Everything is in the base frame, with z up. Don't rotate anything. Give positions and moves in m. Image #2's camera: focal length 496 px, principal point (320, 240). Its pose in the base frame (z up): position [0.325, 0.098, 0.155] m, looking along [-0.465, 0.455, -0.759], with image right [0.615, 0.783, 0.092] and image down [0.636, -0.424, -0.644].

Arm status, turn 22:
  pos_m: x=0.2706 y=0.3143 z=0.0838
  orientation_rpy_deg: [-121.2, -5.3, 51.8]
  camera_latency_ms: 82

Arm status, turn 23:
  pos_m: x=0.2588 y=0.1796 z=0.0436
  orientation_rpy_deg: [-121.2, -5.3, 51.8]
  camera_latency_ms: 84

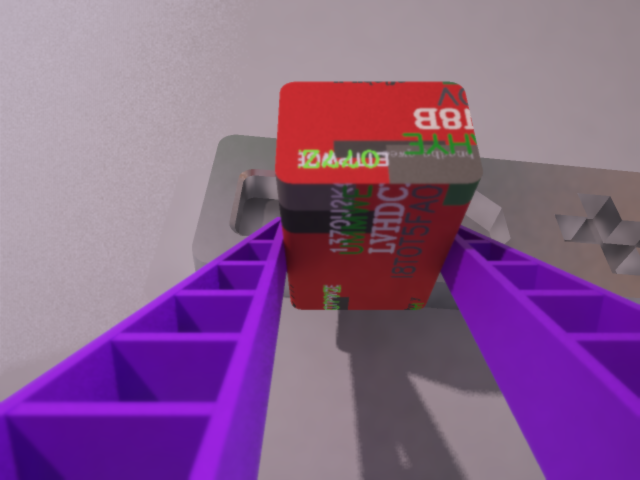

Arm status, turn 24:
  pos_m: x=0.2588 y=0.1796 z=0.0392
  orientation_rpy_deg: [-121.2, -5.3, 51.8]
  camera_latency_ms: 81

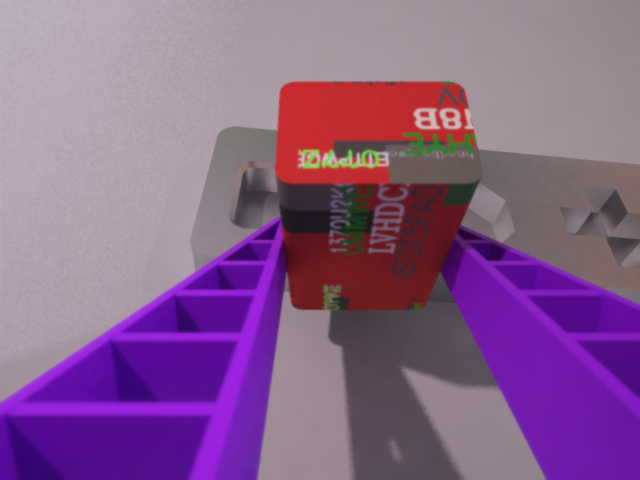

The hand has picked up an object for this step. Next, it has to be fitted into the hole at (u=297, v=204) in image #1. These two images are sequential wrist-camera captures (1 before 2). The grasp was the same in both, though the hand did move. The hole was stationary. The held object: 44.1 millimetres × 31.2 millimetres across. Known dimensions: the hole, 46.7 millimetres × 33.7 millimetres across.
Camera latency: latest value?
81 ms
